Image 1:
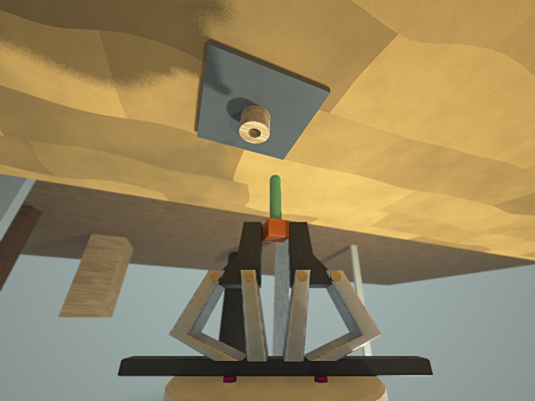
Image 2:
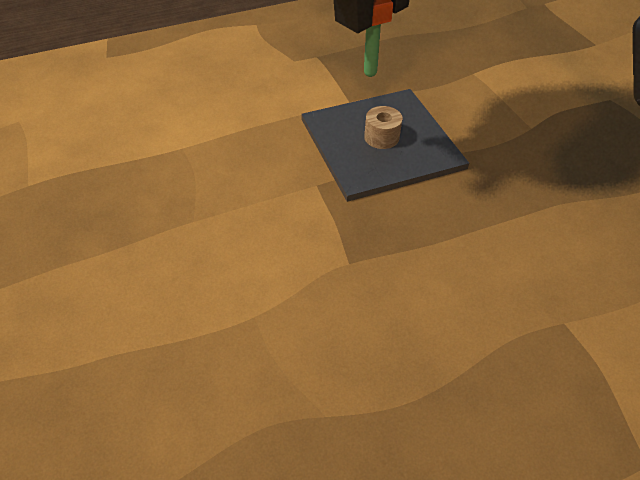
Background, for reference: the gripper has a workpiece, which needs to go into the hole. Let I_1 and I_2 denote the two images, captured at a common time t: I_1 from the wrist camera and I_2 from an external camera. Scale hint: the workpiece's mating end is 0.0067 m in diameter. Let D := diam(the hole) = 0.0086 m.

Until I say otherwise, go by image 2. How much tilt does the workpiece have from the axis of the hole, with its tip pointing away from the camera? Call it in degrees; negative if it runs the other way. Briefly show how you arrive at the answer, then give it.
Tip at [370, 75]
30 mm back along its center line: [373, 19]
If it were straight, that would be at [375, 18]
The difference has a component of 0.6 px towards the camera
At about 1.14 px/mm, that's 0.6 / 1.14 = 0.5 mm
Its back end leans asin(0.5 / 30) = 1° that way, so its tip points away from the camera
Answer: 1
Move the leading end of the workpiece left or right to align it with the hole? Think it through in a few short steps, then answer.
Tip at [370, 75], hole at [384, 117]
Gap along the axis ≈ 33.3 mm
Pushed straight in, it lands at [365, 128]
Its miss has a component of 17.7 px left
Scale that way ≈ 1.82 px/mm
Offset = 17.7 / 1.82 = 9.7 mm
Answer: Right
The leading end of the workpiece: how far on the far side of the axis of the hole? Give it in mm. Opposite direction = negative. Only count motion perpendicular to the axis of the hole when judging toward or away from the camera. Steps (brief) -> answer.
Image 2: tip at [370, 75], hole at [384, 117]
Image 1: tip at [275, 175], hole at [254, 133]
Let g be the gap along the axis, d the offset away from image 2's camera, and s the offset to the right in image 2
s ≈ -9.7 mm
In image 2 it looks 19.4 mm out along the axis: 0.79 g + 0.61 d + 0.01 s = 19.4
In image 1 it looks 14.6 mm across the axis (right is positive): -0.66 d - 0.75 s = 14.6
Solving: g = 33.2 mm, d = -11.1 mm
Answer: -11.1
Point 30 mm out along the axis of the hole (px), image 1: [251, 170]
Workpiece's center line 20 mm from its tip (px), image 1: [275, 205]
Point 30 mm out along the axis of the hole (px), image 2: [390, 70]
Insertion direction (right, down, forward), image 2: [0.00, 0.63, 0.78]
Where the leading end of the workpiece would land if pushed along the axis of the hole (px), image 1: [276, 133]
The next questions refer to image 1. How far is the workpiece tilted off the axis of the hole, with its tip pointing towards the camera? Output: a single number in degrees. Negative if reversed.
0
